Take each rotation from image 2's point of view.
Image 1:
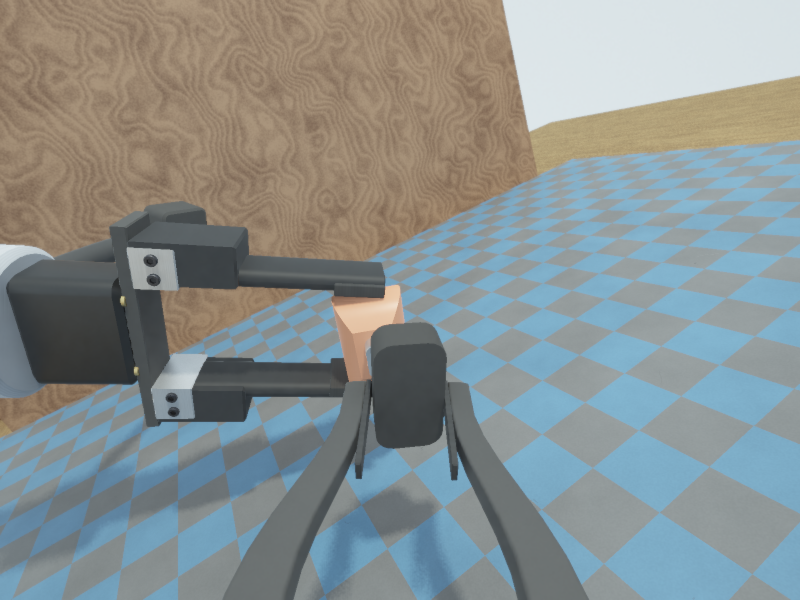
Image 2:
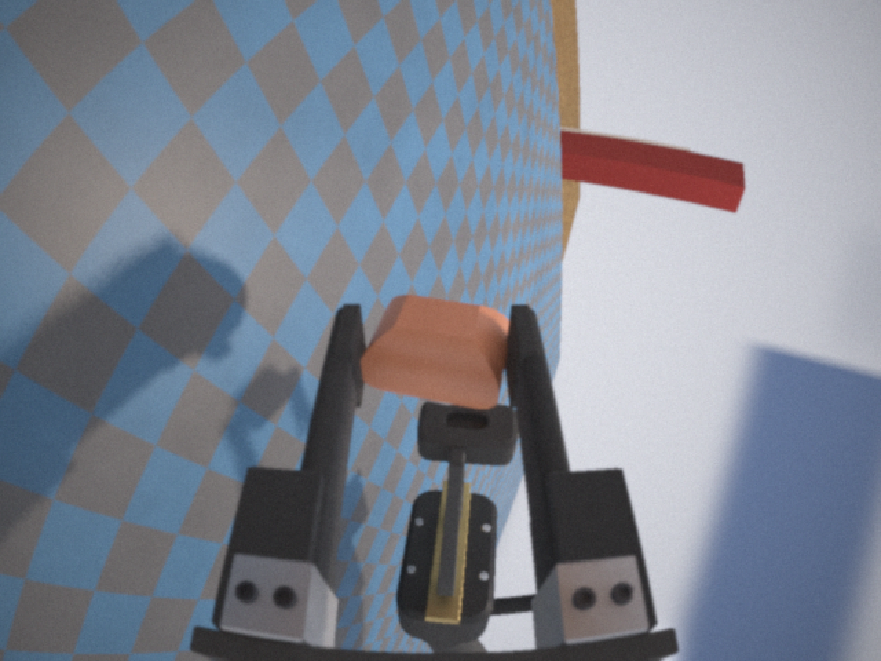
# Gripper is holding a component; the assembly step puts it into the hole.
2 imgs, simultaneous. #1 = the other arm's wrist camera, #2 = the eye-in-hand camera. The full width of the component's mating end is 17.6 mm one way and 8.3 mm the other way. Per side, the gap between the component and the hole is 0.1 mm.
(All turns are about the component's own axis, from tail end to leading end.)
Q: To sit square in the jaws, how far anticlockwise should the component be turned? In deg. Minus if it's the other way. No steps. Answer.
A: 13.1
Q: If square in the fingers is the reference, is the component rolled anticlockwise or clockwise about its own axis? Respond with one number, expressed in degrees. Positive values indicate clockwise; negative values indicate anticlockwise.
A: 13.1
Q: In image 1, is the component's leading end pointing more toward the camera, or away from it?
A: Toward
